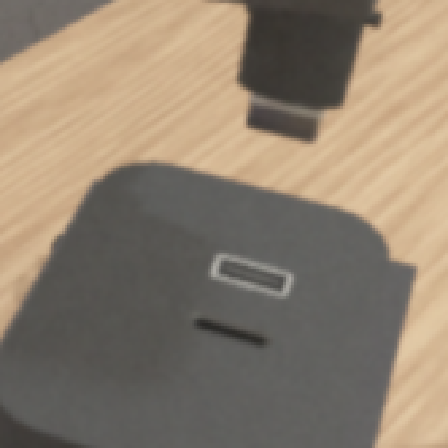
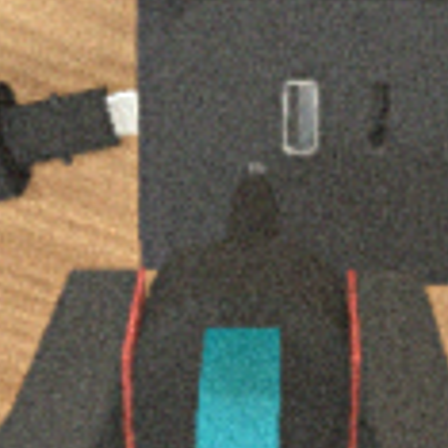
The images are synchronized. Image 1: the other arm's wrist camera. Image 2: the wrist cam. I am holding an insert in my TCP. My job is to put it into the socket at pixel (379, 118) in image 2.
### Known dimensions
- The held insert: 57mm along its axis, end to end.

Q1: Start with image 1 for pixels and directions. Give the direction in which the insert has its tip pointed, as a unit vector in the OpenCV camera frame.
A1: [-0.02, 0.69, 0.73]
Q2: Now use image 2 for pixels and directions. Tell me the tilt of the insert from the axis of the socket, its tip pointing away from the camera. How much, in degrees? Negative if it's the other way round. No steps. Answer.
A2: 0
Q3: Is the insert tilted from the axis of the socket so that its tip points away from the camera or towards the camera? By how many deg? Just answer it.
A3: 0°
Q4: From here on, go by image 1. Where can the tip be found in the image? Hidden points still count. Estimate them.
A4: [280, 132]
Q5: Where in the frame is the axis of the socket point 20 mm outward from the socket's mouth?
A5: [249, 238]
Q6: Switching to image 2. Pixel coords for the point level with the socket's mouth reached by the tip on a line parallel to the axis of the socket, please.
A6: [259, 122]
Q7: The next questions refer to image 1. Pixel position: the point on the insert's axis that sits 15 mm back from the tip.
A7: [298, 51]
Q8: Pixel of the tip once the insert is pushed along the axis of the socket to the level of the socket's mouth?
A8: [255, 247]
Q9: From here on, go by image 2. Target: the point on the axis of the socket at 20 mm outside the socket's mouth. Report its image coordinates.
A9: [389, 175]
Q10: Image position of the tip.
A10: [254, 196]
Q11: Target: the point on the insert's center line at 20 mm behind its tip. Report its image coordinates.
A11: [250, 273]
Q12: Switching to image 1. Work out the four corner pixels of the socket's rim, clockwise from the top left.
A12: [196, 313], [268, 334], [265, 345], [192, 323]
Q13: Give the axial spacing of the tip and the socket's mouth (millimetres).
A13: 24.9
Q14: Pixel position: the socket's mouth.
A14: [230, 329]
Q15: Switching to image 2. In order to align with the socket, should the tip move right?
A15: yes
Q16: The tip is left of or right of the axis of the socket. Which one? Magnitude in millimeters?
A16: 21.0 mm left
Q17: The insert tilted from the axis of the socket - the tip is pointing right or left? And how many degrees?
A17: 0°
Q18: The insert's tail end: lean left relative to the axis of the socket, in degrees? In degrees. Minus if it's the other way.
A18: 0
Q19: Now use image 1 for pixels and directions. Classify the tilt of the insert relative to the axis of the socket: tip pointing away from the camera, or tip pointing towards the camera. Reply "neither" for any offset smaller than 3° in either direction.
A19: neither
